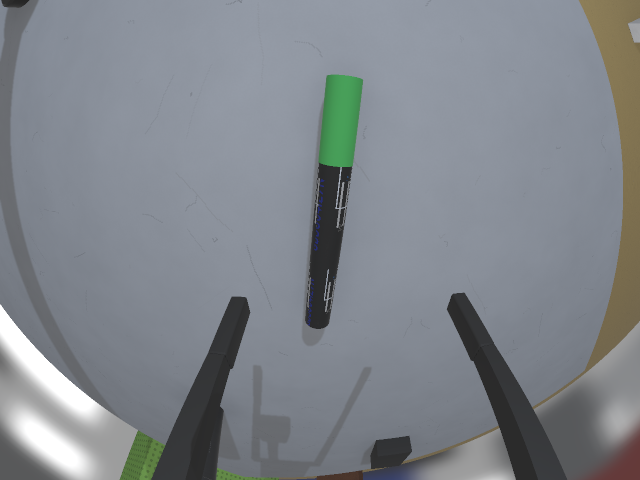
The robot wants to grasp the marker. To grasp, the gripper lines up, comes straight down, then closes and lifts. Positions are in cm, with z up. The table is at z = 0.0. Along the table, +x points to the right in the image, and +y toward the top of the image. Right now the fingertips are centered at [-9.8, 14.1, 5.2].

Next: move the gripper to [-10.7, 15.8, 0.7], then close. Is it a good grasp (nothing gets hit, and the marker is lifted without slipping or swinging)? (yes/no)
yes

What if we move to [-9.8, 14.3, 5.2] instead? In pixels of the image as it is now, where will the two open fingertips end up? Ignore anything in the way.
[248, 302] and [449, 299]

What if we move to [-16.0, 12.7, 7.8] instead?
[119, 350] and [296, 379]

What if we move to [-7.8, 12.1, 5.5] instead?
[299, 344] and [473, 333]

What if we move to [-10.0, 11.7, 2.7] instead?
[263, 306] and [415, 304]

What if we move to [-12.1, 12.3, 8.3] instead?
[187, 383] and [402, 393]

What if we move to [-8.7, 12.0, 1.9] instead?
[289, 293] and [435, 289]
